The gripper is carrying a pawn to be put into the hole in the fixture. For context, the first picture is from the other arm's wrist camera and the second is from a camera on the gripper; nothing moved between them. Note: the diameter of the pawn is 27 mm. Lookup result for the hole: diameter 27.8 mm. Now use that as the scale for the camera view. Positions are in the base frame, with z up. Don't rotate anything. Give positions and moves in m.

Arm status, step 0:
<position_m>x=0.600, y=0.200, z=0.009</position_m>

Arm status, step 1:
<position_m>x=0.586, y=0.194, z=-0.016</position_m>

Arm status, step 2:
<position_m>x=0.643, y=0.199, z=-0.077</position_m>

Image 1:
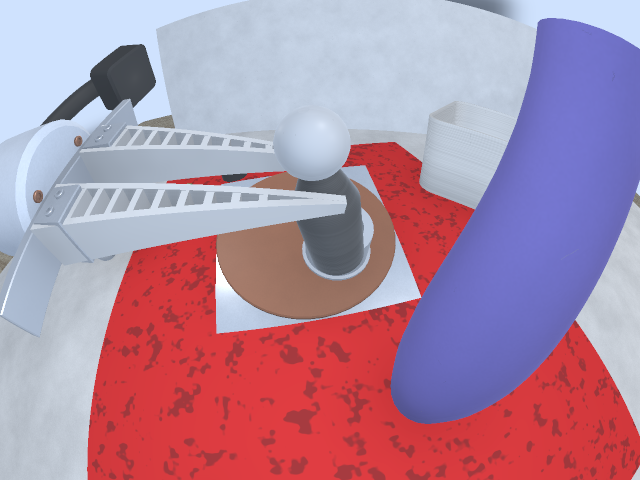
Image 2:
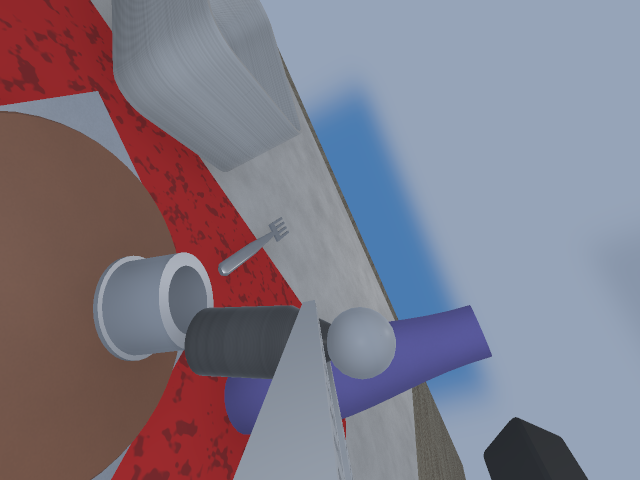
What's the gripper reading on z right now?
-0.077
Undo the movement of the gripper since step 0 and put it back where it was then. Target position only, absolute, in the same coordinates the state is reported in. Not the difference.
x=0.600, y=0.200, z=0.009
